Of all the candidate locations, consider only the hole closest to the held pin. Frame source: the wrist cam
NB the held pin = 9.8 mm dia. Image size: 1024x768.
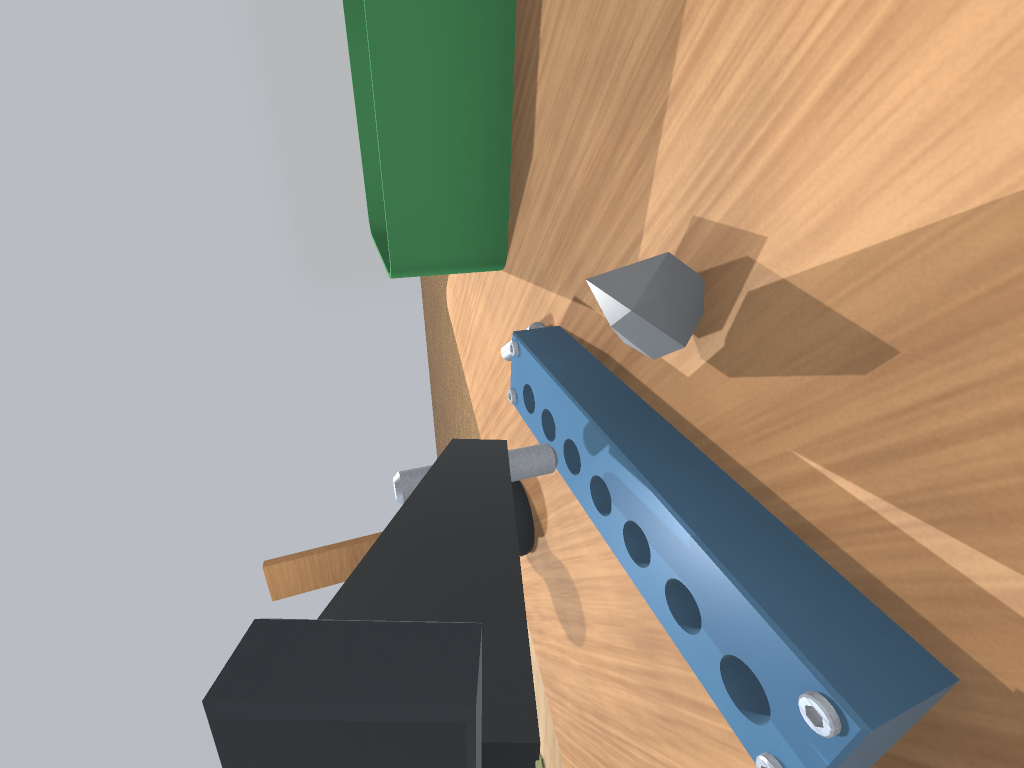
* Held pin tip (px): (553, 457)
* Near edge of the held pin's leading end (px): (557, 456)

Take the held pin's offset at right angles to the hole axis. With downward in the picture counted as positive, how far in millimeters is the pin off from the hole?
-1 mm

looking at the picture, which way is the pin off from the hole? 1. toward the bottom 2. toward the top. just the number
2
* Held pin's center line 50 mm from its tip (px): (396, 489)

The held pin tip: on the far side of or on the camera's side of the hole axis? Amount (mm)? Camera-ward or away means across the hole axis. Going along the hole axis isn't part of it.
Camera's side, 7 mm
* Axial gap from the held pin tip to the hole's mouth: 9 mm
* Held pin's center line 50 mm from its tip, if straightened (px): (396, 491)

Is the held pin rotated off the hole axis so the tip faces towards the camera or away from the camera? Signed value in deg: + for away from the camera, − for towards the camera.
0.9
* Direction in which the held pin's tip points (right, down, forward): [0.93, -0.13, 0.33]
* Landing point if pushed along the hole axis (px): (578, 451)
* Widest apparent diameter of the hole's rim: 38 px
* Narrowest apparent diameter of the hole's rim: 15 px
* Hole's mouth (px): (571, 457)
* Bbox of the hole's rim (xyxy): [563, 438, 580, 475]
